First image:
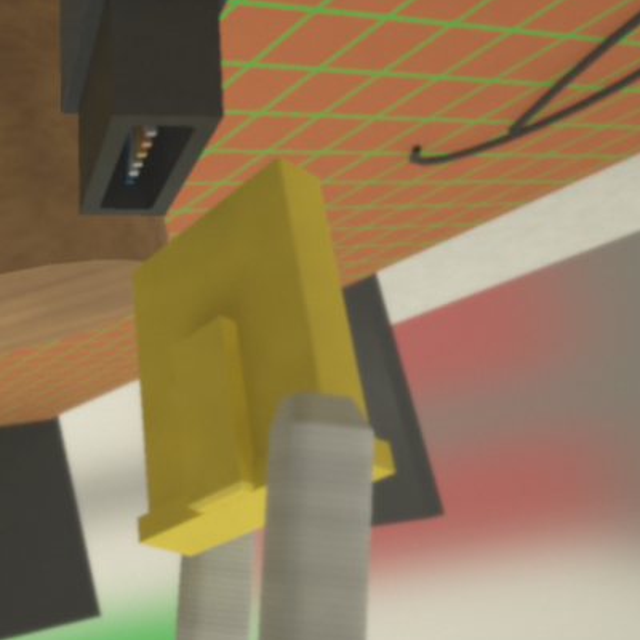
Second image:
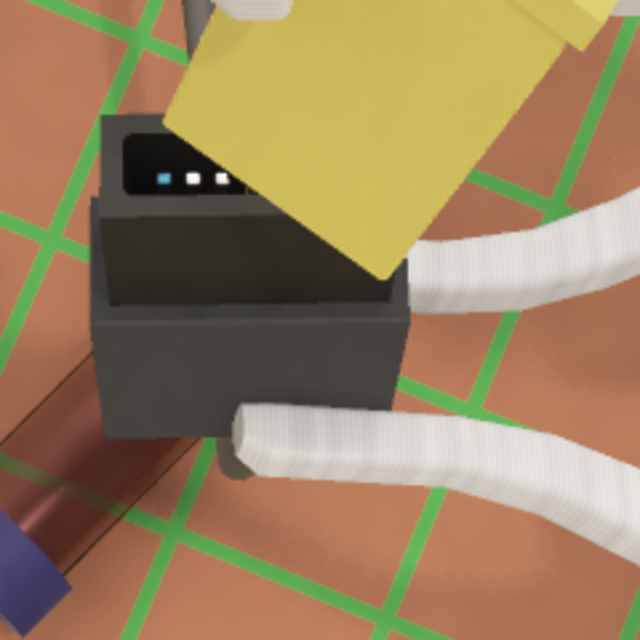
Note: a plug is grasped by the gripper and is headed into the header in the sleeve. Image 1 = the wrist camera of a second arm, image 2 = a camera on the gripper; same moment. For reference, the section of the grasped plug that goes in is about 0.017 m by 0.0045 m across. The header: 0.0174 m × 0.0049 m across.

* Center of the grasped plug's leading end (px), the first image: (218, 226)
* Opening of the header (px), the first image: (142, 172)
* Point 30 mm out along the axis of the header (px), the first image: (152, 537)
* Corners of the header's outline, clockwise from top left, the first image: (131, 125), (196, 126), (151, 209), (98, 209)
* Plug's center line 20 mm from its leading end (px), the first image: (247, 452)
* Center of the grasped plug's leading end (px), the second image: (287, 183)
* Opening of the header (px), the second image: (251, 163)
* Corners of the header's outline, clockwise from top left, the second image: (122, 133), (379, 130), (382, 192), (122, 196)
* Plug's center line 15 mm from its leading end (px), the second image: (390, 15)
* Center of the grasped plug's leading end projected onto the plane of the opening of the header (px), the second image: (284, 234)
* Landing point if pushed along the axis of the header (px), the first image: (215, 163)
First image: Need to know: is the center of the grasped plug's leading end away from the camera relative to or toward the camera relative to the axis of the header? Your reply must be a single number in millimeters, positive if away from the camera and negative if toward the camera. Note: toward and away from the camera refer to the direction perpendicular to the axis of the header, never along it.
-0.7
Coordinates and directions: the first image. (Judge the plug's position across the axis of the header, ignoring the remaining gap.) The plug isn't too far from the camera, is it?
No, it isn't.
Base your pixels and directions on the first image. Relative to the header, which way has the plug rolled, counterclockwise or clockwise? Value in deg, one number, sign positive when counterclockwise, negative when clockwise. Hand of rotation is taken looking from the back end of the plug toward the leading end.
-29.5
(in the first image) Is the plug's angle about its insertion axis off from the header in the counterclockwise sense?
No.
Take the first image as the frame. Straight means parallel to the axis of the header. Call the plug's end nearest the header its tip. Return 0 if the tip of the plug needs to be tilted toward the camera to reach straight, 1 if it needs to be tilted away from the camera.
0
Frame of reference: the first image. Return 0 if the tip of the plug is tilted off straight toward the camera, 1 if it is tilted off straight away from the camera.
1
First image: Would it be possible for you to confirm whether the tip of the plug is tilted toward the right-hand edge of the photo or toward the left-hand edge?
It is tilted toward the left-hand edge.
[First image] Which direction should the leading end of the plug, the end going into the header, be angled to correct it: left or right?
right
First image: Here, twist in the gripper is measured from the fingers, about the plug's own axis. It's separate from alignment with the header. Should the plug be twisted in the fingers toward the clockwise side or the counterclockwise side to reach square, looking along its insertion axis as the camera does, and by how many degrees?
the counterclockwise side, 29.3 degrees
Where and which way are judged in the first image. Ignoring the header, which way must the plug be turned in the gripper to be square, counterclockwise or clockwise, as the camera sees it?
It must be turned counterclockwise in the gripper.
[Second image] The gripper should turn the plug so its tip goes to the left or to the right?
So the tip goes to the right.
